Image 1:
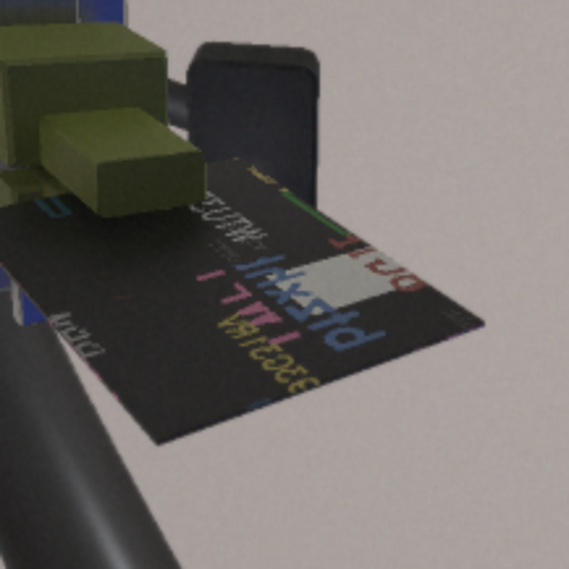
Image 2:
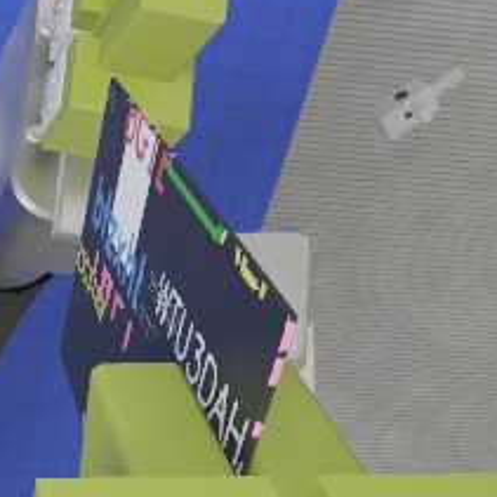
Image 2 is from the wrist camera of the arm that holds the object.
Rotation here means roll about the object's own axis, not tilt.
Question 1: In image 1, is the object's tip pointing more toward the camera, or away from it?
Toward
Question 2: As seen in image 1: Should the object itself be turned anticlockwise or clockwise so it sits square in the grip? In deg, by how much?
Clockwise, 5 degrees
